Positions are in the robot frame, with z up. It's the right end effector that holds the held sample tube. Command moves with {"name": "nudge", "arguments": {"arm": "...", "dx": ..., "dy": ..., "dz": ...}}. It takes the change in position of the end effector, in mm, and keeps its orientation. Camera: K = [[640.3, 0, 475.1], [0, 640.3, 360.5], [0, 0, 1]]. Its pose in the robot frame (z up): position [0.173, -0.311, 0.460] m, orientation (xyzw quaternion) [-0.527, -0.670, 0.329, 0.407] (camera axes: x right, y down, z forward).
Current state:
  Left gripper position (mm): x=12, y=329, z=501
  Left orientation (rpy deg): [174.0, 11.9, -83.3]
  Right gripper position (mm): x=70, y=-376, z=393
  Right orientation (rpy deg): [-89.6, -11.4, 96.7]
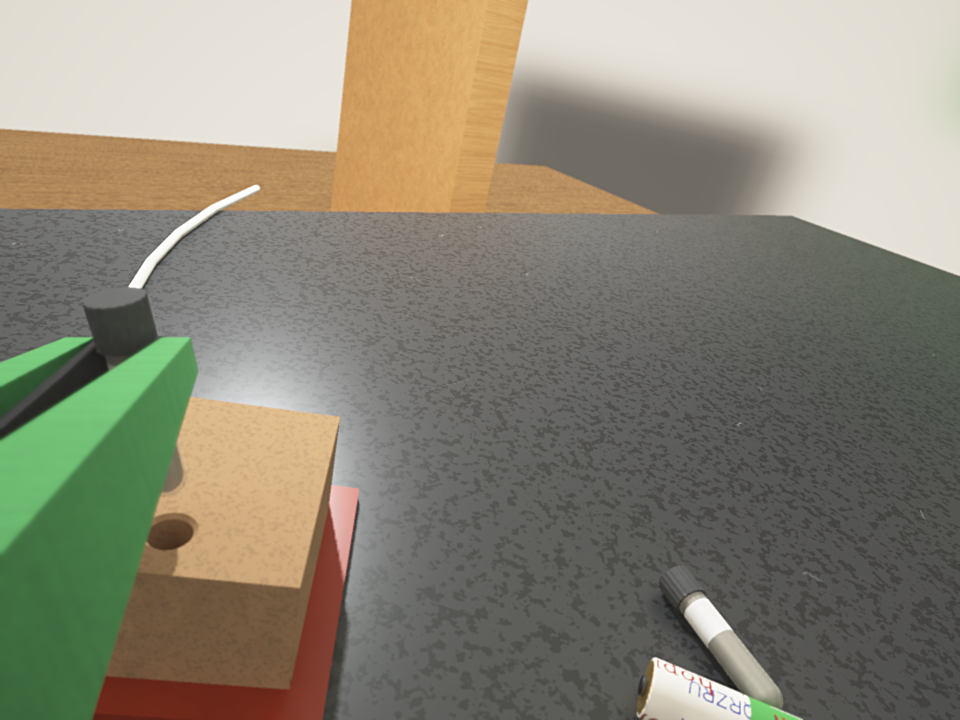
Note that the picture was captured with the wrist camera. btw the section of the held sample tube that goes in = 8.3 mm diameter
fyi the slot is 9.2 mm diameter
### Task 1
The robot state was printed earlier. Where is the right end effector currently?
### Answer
x=70, y=-376, z=393
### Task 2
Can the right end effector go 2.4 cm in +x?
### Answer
{"name": "nudge", "arguments": {"arm": "right", "dx": 24, "dy": 0, "dz": 0}}
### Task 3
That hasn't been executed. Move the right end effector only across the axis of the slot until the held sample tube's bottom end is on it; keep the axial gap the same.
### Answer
{"name": "nudge", "arguments": {"arm": "right", "dx": 4, "dy": 2, "dz": 0}}
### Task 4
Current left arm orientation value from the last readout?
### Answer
[174.0, 11.9, -83.3]
